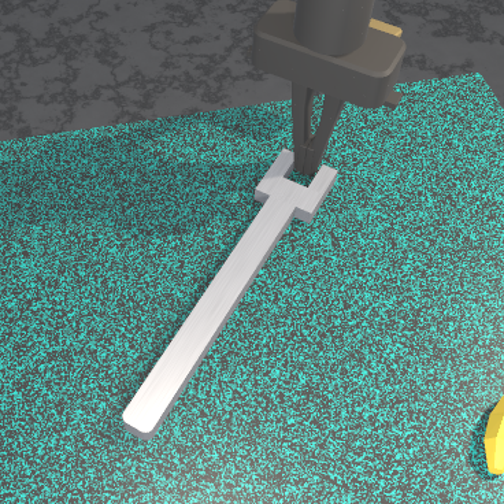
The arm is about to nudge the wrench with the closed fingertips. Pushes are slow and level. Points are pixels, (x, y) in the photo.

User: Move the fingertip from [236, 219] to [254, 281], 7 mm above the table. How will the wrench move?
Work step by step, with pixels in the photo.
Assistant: In the photo, it goes mostly down.
The center of mass is at [240, 269].
The push's line passes right of the center of mass.
Pushing down, right of the center of mass, turns it clockwise.
Answer: It slides, and turns clockwise by about 10° (seen from above).
